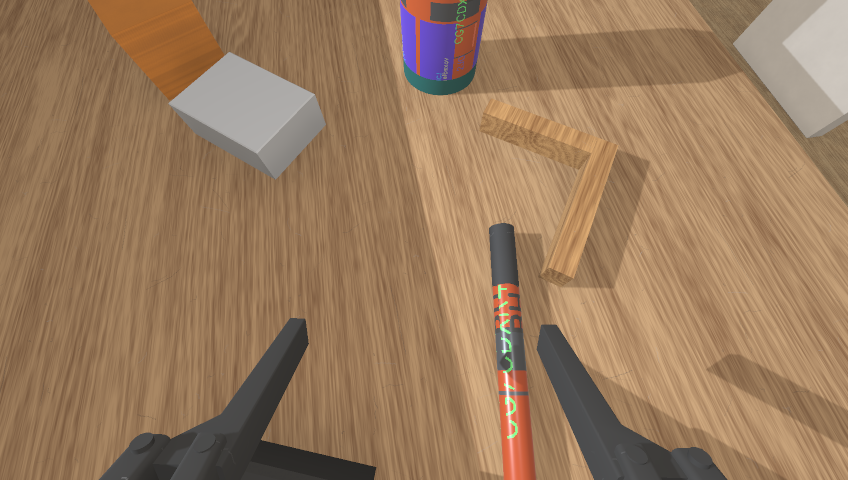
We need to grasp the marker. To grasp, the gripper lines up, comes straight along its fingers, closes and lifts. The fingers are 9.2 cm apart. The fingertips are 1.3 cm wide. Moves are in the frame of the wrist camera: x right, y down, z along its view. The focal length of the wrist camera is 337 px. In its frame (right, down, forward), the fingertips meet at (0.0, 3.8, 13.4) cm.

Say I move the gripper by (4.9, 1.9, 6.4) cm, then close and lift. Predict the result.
It's held firmly, and lifts cleanly.

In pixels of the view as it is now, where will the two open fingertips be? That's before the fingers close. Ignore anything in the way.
(428, 333) and (585, 337)

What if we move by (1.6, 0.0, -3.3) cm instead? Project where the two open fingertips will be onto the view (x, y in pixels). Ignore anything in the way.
(321, 361) and (628, 369)

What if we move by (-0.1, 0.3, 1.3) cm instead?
(315, 330) and (526, 335)

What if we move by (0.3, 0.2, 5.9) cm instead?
(348, 306) and (508, 310)

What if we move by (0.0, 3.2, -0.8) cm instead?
(299, 422) and (546, 428)
